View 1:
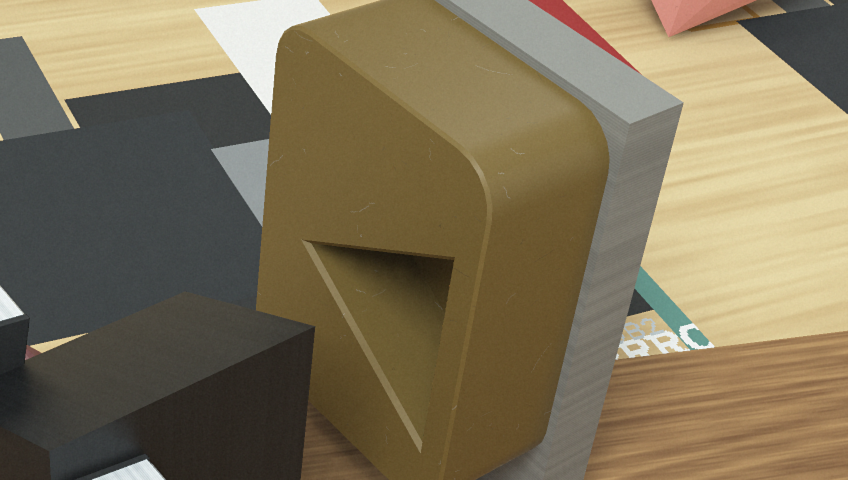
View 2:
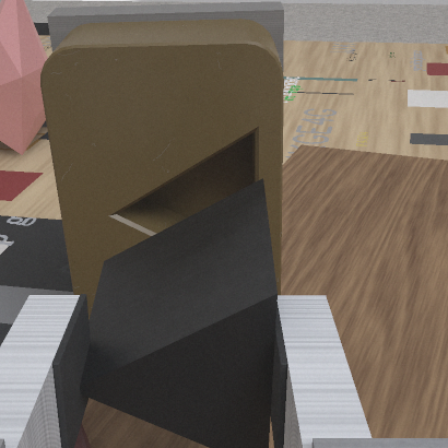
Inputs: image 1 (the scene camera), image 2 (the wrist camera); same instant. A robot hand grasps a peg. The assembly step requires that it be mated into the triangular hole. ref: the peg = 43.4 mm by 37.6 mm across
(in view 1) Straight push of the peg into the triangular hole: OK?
Not yet. Twist the peg 2° counterclockwise, as seen from its back end. Then slide it straight in.
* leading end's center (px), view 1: (264, 373)
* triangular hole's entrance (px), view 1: (389, 318)
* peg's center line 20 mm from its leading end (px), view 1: (166, 420)
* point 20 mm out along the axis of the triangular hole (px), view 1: (302, 356)
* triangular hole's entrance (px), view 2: (209, 213)
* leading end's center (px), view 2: (208, 261)
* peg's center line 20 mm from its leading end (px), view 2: (207, 307)
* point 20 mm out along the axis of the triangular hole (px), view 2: (208, 246)
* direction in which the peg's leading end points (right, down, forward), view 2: [-0.02, -0.57, 0.82]
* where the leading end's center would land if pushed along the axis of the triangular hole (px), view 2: (209, 213)
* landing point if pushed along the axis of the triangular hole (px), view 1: (389, 318)
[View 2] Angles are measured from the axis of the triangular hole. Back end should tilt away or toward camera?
toward
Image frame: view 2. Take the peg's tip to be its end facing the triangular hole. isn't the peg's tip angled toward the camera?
yes
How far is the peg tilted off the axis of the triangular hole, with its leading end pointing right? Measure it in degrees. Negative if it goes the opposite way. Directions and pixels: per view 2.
0
